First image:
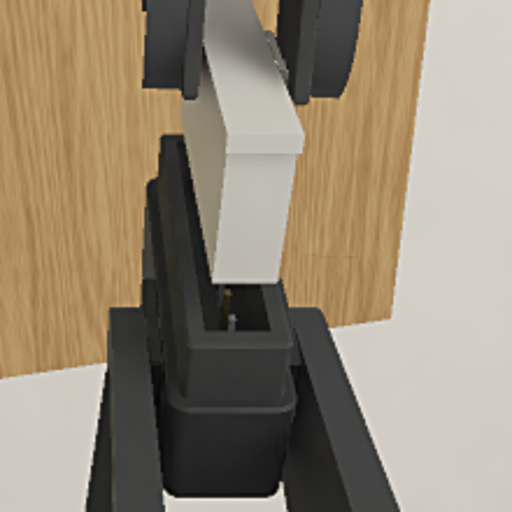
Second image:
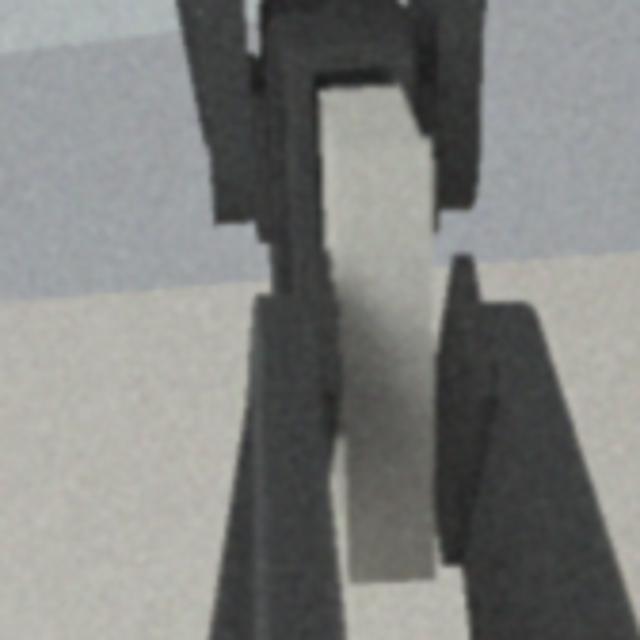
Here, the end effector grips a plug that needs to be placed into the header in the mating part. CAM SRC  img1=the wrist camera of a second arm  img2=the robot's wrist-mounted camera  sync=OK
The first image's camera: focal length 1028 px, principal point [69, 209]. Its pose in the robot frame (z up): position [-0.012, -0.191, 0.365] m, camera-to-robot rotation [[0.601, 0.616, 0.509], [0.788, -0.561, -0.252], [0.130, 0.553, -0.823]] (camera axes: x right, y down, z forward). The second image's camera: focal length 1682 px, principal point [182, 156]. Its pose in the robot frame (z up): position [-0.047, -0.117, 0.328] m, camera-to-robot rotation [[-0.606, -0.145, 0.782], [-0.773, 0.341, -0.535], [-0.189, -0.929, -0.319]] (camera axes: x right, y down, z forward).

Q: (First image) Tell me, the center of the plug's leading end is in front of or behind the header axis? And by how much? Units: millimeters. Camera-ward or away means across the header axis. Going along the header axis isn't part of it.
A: 0.0 mm

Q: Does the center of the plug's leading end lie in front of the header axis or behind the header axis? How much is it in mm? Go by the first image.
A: 0.0 mm

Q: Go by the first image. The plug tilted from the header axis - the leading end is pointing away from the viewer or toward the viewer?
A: Toward

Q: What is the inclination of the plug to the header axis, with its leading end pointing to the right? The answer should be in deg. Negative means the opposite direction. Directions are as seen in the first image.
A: 0

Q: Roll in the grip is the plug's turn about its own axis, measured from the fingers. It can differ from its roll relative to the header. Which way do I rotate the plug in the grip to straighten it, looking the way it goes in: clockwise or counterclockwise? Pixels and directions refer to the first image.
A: clockwise

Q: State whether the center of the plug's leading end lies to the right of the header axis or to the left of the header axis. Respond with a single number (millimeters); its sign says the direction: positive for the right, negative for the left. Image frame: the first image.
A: 0.0
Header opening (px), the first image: [218, 225]
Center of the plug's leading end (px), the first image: [222, 190]
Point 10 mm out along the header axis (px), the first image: [225, 156]
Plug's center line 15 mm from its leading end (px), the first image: [235, 75]
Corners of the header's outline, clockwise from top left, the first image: [176, 140], [228, 140], [271, 332], [204, 332]
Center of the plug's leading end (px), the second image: [364, 283]
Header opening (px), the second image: [358, 264]
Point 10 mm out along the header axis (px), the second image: [371, 302]
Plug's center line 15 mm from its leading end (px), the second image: [383, 358]
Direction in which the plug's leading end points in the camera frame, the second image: [0.00, -0.33, 0.94]
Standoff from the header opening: 5.2 mm
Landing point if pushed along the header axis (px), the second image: [358, 264]
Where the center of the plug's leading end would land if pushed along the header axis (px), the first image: [218, 225]

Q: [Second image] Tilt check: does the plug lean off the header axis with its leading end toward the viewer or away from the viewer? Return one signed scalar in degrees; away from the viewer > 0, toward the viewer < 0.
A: -4

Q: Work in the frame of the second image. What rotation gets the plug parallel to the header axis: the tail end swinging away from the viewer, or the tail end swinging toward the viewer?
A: Toward
